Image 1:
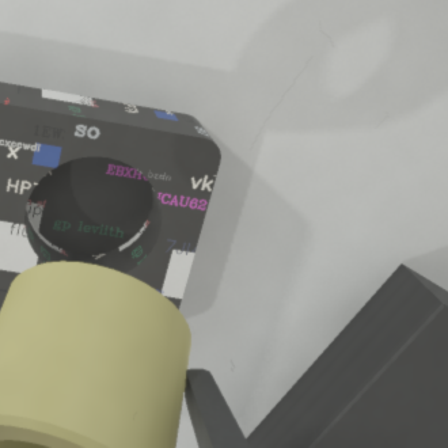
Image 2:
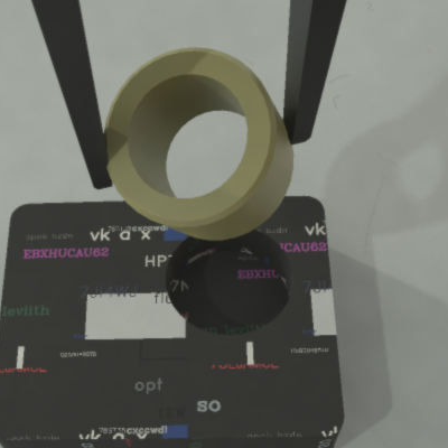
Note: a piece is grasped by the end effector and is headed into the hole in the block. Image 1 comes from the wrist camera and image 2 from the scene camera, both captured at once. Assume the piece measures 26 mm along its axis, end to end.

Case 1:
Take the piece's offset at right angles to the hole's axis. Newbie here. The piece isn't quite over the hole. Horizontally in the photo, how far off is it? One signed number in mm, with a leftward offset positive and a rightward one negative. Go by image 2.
+3.2 mm
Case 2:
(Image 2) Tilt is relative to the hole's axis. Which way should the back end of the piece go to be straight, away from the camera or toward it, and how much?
Away from the camera, 28 degrees.
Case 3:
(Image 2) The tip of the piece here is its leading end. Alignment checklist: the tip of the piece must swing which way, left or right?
left
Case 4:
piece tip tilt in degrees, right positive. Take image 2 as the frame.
12
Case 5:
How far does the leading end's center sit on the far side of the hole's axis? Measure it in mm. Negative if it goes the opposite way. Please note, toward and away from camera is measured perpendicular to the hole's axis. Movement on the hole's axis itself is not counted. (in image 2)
1.9
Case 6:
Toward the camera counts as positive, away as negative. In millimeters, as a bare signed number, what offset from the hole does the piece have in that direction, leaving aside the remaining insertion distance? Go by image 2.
-1.9
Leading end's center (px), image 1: x=96, y=321
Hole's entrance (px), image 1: x=93, y=220
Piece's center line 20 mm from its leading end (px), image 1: x=65, y=435
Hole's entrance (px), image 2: x=228, y=277
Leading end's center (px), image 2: x=216, y=163
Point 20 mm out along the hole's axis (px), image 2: x=230, y=234
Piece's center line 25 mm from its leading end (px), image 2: x=188, y=138
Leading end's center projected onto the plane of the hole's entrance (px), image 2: x=216, y=271
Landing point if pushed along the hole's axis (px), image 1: x=82, y=211
